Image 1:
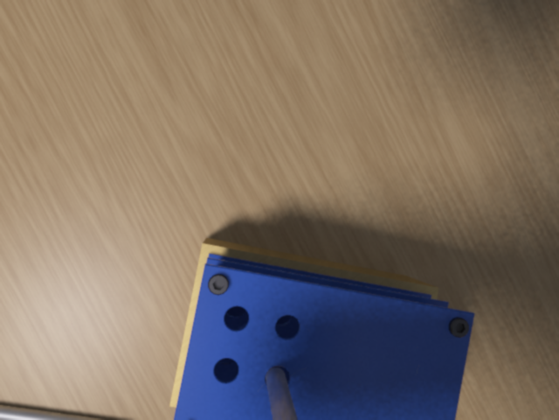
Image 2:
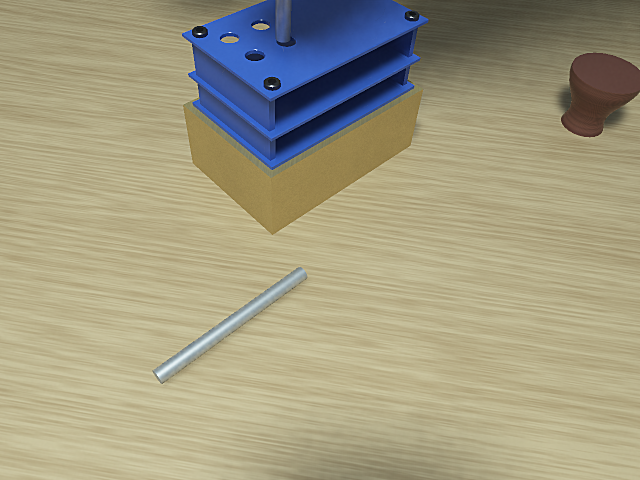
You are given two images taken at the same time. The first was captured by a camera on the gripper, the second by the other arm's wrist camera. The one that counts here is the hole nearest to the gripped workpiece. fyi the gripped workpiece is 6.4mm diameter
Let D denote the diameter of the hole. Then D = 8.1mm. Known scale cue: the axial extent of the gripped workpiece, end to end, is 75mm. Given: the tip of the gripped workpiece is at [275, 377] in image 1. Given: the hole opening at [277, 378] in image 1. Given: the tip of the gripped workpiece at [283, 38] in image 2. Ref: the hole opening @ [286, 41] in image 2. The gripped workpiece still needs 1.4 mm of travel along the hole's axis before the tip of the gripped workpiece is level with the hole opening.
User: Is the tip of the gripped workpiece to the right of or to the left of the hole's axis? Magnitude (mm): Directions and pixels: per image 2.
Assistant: 1.4 mm left

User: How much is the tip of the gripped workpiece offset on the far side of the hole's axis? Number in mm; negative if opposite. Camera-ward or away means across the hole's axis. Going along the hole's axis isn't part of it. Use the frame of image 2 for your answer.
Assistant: -0.1

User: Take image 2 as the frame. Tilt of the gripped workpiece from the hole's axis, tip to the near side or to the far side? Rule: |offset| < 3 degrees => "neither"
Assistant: neither
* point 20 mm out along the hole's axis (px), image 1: [285, 403]
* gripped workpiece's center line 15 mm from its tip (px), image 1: [279, 396]
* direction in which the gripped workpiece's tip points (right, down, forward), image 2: [-0.06, 0.62, 0.79]
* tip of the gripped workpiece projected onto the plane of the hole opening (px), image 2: [283, 41]
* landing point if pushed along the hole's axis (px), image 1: [275, 375]

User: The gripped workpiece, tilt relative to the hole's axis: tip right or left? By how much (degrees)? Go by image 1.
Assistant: 1 degree right
